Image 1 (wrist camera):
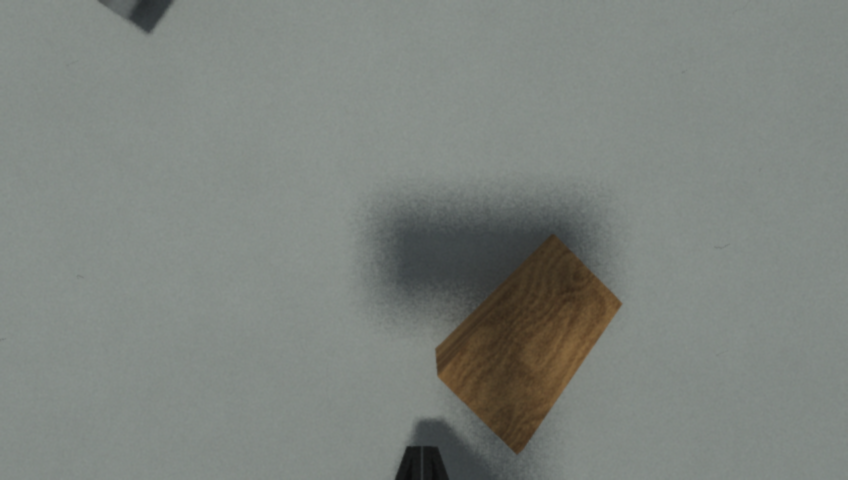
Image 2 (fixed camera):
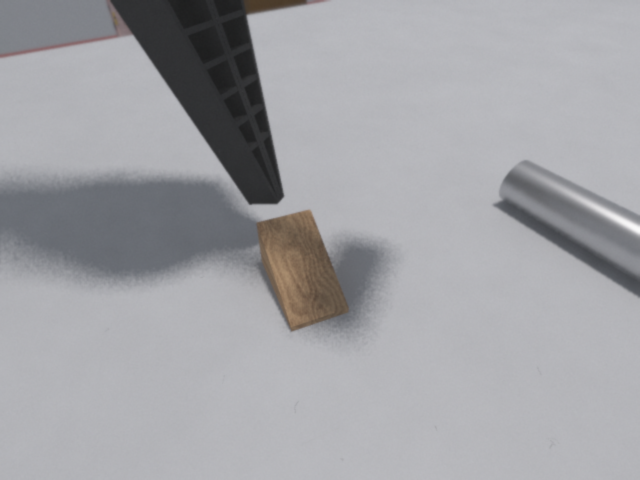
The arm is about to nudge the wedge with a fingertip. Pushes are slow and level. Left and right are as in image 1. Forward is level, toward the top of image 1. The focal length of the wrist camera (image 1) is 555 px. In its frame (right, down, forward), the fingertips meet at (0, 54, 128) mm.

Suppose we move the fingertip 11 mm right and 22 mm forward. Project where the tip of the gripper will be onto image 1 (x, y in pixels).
(470, 379)

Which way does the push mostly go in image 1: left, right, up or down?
up

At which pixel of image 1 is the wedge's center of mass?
(516, 348)

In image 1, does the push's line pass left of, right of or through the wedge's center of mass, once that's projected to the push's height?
Left of it

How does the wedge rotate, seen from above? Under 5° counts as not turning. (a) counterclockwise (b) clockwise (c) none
b
